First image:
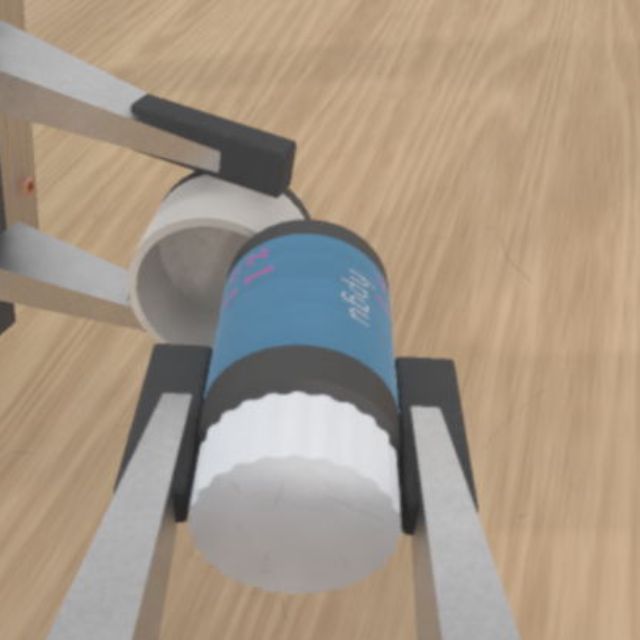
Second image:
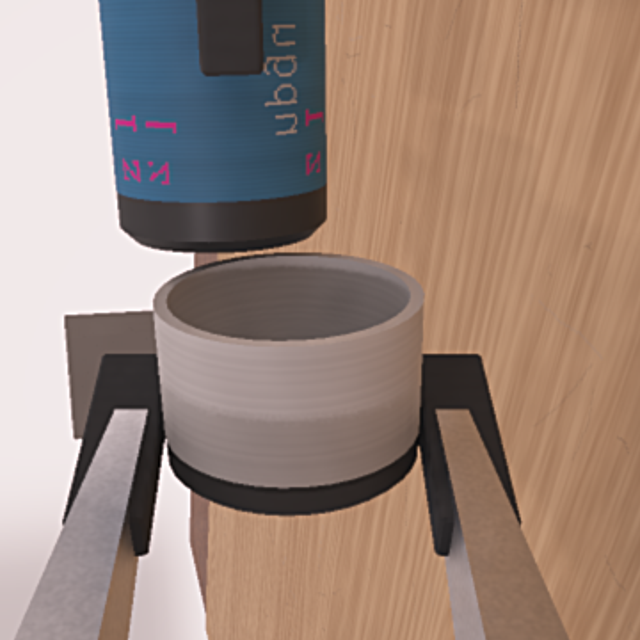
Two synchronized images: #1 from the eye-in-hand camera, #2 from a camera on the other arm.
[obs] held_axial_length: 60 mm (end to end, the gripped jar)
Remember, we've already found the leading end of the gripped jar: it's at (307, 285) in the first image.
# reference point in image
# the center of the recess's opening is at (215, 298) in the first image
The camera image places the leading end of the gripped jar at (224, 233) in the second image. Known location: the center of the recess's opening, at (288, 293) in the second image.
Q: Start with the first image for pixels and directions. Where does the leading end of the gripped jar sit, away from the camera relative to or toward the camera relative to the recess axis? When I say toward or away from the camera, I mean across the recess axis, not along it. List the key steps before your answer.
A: The first image: leading end at (307, 285), recess at (215, 298)
The second image: leading end at (224, 233), recess at (288, 293)
Let g be the gap along the axis, d the offset away from the first image's camera, and s the offset to the right in the first image
s ≈ 16.5 mm
In the first image it looks -8.5 mm out along the axis: 0.58 g + 0.81 d - 0.07 s = -8.5
In the second image it looks 9.0 mm out along the axis: 0.94 g - 0.04 d + 0.34 s = 9.0
Solving: g = 3.1 mm, d = -11.3 mm
Final answer: toward
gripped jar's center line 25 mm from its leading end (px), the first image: (303, 368)
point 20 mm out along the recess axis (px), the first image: (193, 359)
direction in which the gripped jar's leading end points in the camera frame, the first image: [0.03, -0.65, 0.76]
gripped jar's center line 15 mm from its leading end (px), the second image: (219, 128)
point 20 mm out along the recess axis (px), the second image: (284, 139)
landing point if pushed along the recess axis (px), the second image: (225, 254)
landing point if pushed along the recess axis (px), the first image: (309, 276)

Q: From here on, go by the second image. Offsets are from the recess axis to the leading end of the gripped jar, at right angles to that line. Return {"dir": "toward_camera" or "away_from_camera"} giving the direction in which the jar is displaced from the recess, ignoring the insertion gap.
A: {"dir": "away_from_camera"}
